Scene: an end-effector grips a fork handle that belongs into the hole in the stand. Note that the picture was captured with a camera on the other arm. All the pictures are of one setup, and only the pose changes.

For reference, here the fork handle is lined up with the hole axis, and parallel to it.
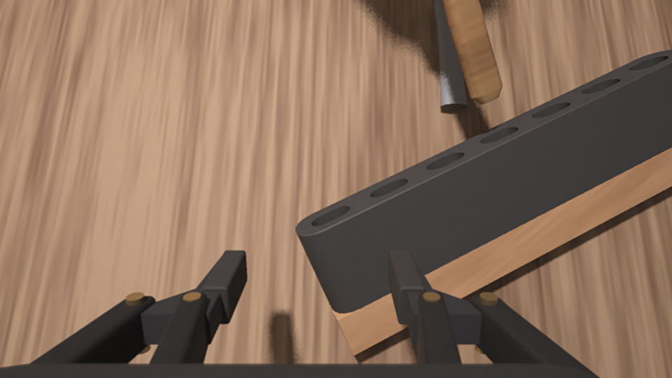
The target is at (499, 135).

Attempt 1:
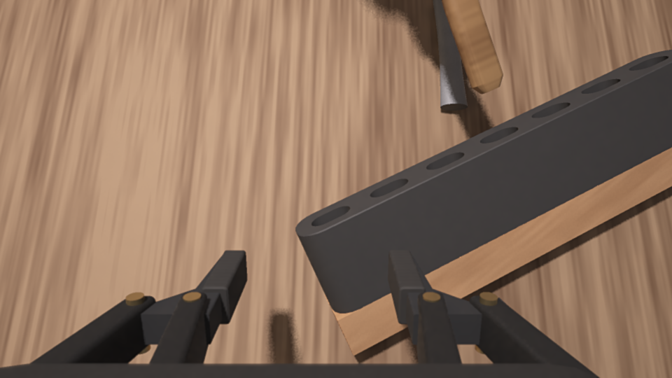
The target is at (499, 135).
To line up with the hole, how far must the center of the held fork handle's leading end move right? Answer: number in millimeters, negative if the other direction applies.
-2
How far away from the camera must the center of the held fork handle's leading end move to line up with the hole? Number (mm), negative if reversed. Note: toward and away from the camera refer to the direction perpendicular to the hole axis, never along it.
-1
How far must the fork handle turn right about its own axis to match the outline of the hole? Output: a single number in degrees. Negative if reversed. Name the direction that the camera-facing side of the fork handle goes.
0
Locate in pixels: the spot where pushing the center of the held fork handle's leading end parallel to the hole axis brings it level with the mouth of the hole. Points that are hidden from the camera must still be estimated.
(502, 133)
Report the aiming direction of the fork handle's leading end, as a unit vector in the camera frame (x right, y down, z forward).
[0.39, 0.90, 0.19]
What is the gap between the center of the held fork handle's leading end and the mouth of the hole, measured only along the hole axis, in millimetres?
19 mm

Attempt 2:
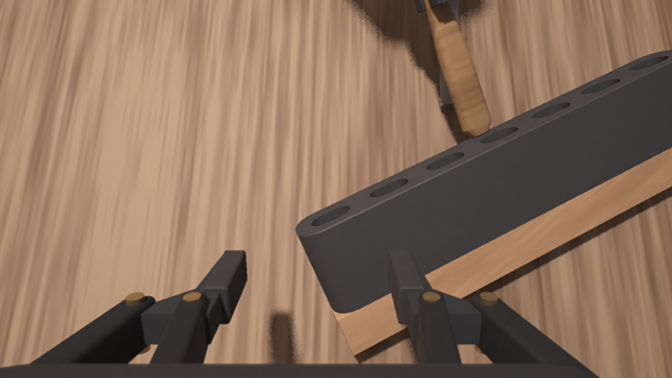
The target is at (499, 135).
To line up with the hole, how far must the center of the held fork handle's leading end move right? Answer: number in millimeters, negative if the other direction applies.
7
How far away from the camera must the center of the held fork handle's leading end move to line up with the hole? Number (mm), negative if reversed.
-9
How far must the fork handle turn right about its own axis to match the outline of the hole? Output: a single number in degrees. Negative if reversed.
0
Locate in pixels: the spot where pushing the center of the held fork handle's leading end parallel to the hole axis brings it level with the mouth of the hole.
(479, 134)
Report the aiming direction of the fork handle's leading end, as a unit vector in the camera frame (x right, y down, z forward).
[0.38, 0.90, 0.20]
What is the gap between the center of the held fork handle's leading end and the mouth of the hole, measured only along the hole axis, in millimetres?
0 mm
